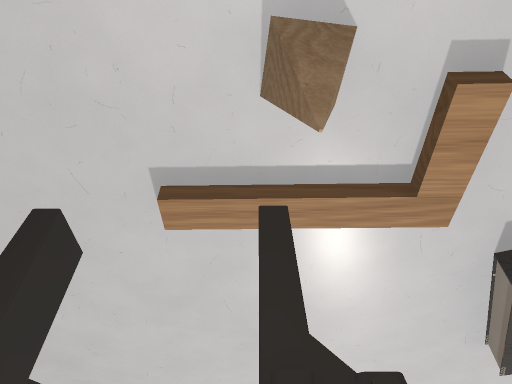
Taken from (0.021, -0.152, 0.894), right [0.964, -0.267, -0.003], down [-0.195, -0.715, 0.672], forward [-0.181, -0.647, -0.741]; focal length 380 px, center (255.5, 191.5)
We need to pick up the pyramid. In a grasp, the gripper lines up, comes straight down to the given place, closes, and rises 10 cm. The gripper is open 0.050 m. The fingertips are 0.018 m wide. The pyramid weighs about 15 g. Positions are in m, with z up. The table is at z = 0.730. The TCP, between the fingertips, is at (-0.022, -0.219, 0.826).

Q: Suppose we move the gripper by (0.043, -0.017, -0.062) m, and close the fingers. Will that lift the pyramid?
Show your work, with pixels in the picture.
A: Open fingertips: (248, 123) and (375, 121)
Their height above the table: 0.035 m
Way in: clear.
The fingers overlap it by 0.020 m from their tips.
Width at the pads: 0.014 m
Once gripped, the pads press on it about 20° from head-on.
Weight: about 15 g
Center of mass: (308, 77), 0.004 m horizontally from the middle of where it's gripped
The pads can hold that.
Answer: Yes.

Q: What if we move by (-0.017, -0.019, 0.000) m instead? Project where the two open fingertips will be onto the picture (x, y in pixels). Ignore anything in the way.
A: (60, 281) and (222, 280)
